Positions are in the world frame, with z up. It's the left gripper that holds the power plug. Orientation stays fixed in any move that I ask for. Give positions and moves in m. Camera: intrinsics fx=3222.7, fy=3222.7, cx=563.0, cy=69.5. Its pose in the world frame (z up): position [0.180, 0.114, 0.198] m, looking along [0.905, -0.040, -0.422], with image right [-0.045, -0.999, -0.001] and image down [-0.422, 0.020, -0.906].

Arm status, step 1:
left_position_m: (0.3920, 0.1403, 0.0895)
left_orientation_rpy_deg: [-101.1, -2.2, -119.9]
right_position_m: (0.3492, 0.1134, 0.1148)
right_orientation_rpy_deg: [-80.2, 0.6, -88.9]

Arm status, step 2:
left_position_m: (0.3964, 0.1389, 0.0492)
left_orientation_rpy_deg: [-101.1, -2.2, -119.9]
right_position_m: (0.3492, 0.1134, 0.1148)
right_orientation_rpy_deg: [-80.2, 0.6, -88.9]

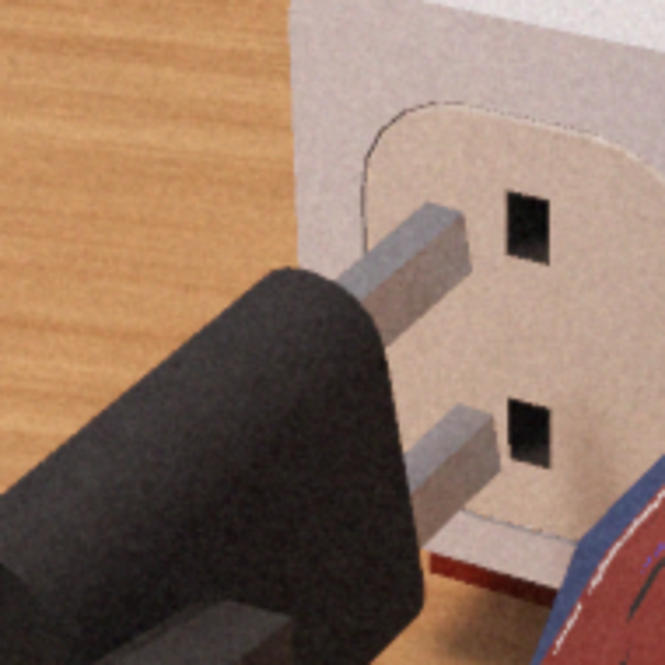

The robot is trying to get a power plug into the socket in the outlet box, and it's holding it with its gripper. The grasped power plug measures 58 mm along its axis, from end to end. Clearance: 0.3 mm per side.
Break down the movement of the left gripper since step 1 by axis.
(0.0044, -0.0014, -0.0403)

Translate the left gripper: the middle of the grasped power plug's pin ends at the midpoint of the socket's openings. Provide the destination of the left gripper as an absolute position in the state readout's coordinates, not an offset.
(0.4072, 0.1332, 0.0432)
